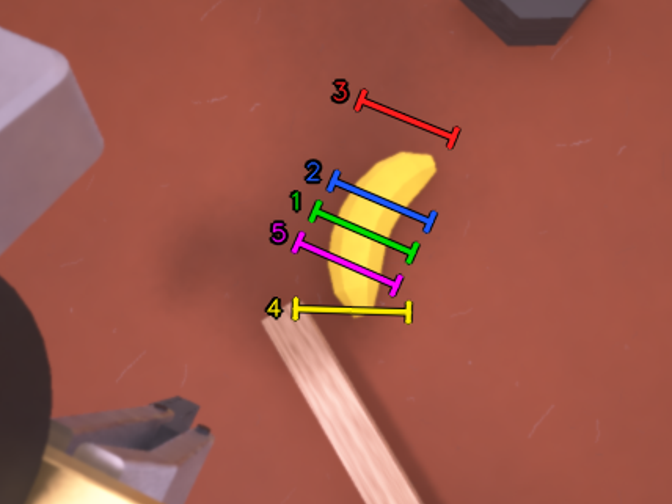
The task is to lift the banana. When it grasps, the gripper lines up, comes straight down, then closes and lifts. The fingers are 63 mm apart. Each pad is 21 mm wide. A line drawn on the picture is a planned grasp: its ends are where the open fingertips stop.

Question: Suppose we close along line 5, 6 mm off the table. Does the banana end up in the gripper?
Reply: Yes.
